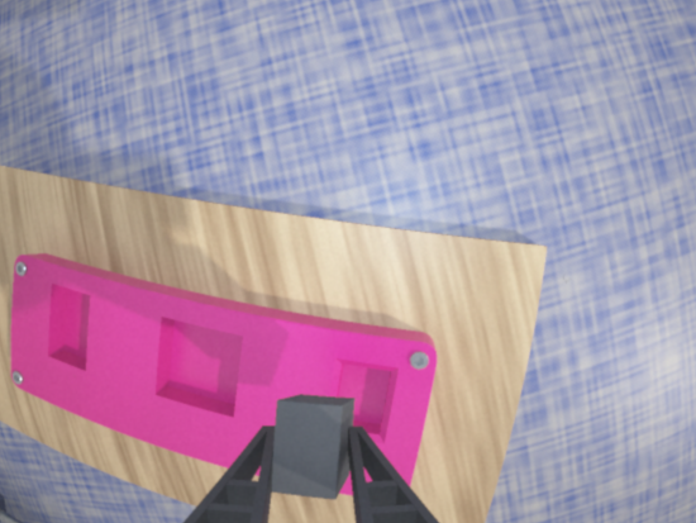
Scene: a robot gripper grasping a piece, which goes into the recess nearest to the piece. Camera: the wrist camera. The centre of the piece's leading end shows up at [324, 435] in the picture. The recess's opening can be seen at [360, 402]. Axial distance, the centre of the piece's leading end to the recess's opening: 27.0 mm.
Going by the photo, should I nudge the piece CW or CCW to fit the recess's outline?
Nudge it 7° CW.

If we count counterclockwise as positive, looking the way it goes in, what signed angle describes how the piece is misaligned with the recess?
7°

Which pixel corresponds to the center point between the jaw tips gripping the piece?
[312, 438]

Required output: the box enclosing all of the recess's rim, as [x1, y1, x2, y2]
[330, 365, 391, 437]

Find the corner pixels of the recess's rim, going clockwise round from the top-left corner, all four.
[340, 365], [391, 373], [379, 437], [330, 429]

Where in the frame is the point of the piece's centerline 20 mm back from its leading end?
[309, 447]

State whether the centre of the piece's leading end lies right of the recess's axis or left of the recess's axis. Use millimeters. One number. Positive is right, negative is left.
-6.5

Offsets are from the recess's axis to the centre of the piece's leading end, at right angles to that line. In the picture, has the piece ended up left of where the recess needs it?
Yes

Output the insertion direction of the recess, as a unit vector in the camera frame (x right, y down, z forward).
[0.18, 0.12, 0.98]

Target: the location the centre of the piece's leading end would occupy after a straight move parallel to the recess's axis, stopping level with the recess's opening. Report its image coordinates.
[339, 398]

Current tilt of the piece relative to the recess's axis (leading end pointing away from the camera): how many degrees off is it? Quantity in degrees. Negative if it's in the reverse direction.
16

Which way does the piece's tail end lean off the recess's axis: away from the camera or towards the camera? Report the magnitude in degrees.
Towards, 16 degrees

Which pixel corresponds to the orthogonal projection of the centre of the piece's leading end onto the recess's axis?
[350, 439]

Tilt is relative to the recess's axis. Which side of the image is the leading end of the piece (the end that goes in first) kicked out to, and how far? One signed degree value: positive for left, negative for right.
-5°

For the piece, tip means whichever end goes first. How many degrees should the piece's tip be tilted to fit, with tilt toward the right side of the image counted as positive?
-5°

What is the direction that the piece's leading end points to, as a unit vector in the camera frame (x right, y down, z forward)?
[0.18, 0.40, 0.90]

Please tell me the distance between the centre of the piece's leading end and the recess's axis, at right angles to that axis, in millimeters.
6.5 mm
